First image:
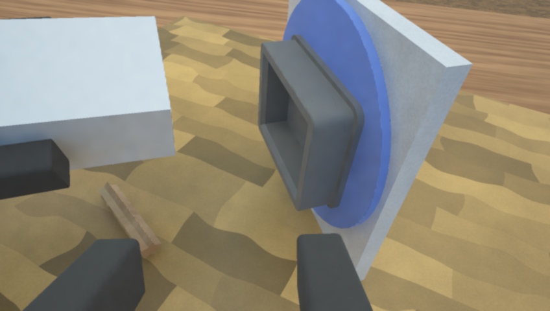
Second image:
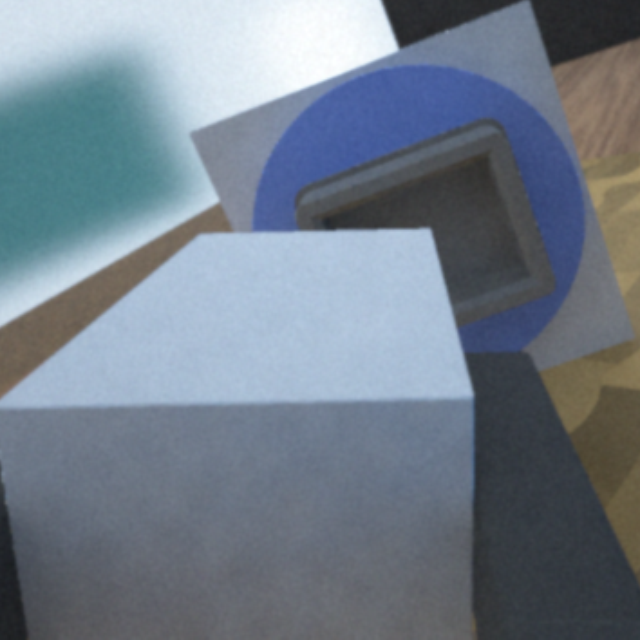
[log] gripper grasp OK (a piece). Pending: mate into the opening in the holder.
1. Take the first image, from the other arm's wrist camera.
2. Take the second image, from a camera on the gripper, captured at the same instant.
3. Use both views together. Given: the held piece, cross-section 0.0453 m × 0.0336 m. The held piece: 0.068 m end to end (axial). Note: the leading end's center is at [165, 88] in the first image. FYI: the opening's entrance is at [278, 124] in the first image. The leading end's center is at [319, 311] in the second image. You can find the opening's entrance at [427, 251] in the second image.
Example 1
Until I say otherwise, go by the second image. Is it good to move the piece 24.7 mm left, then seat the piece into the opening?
Not yet. That move goes the wrong way. Tilt the piece's rear end 2° farther from the camera, pivoting on its leading end. Roll it 20° counterclockwise, as seen from its rear end. Move the piece 24.7 mm right. Then guide it straight in.
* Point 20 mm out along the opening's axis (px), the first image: [231, 132]
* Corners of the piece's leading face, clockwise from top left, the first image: [155, 16], [171, 109], [175, 155], [162, 73]
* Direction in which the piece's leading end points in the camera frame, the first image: [0.94, -0.15, 0.30]
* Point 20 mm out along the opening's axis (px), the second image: [433, 276]
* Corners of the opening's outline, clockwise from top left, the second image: [320, 221], [489, 157], [532, 279], [369, 338]
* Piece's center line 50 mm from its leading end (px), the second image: [275, 455]
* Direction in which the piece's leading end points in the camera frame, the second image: [-0.01, -0.20, 0.98]
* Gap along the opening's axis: 42.3 mm
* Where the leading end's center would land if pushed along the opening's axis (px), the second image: [335, 249]
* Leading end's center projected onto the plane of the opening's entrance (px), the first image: [263, 77]
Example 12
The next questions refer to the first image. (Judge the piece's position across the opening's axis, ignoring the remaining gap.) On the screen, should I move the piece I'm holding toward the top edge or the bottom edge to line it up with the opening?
bottom
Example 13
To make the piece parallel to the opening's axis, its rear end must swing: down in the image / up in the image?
Down
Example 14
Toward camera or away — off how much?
13.1 mm away from the camera.
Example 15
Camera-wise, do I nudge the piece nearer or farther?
nearer
